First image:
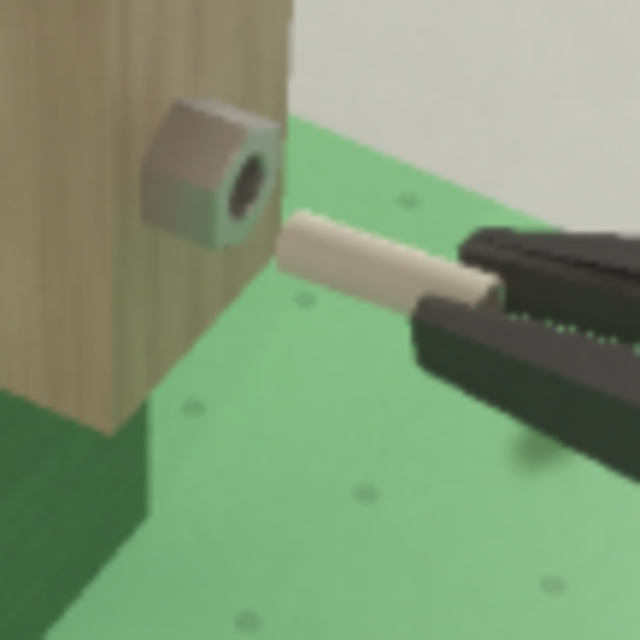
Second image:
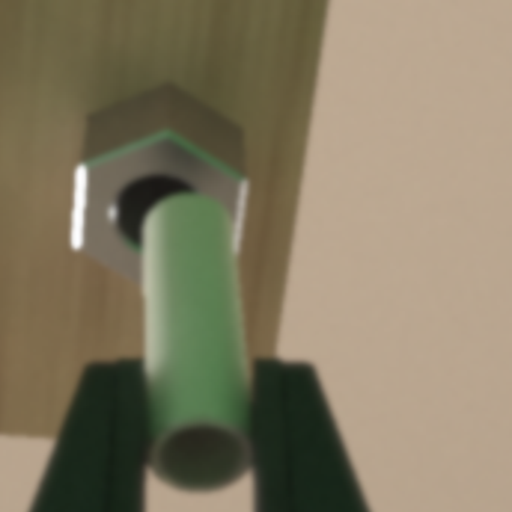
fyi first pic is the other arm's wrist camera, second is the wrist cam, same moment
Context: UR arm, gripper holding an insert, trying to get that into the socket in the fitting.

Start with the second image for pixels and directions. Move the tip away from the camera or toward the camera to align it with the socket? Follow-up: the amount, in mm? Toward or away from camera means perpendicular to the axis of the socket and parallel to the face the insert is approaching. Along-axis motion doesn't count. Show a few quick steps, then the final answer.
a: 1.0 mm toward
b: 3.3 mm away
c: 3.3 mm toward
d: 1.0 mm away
The second image: tip at (188, 229), socket at (159, 215)
The first image: tip at (291, 241), socket at (247, 187)
Let g be the gap along the axis, d the offset away from the second image's camera, and s the offset to the right in the second image
s ≈ 2.7 mm
In the second image it looks 1.1 mm out along the axis: 0.53 g + 0.85 d - 0.02 s = 1.1
In the first image it looks 7.1 mm out along the axis: 0.93 g - 0.27 d - 0.26 s = 7.1
Solving: g = 7.4 mm, d = -3.3 mm
So: b
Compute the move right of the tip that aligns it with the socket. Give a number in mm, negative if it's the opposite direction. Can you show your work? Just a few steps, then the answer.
Tip at (188, 229), socket at (159, 215)
Gap along the axis ≈ 7.5 mm
Pushed straight in, it lands at (189, 185)
Its miss has a component of 29.1 px right
Scale that way ≈ 10.87 px/mm
Offset = 29.1 / 10.87 = 2.7 mm
So: -2.7
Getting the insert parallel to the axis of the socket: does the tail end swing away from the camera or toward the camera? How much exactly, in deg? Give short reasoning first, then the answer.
If it were straight, the insert would be seen about 32° from end-on
It's seen about 37° from end-on
Its tail end leans 37 - 32 = 5° away from the camera, so its tip points toward the camera
So: Toward, 5°
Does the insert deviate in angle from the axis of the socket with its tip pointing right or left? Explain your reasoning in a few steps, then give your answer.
Tip at (188, 229)
20 mm back along its center line: (197, 394)
If it were straight, that would be at (188, 375)
The difference has a component of 10.4 px right
At about 13.54 px/mm, that's 10.4 / 13.54 = 0.8 mm
Its tail end leans asin(0.8 / 20) = 2° that way, so its tip points left
So: Left
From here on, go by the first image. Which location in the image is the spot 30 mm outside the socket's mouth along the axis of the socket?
(476, 274)
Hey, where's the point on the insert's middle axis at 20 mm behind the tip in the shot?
(441, 293)
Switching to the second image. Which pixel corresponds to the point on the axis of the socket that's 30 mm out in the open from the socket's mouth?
(150, 432)
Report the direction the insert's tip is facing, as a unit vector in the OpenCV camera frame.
[-0.04, -0.49, 0.87]
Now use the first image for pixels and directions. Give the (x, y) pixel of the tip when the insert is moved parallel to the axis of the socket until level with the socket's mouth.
(236, 220)
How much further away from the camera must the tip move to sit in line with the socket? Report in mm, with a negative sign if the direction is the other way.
-0.6
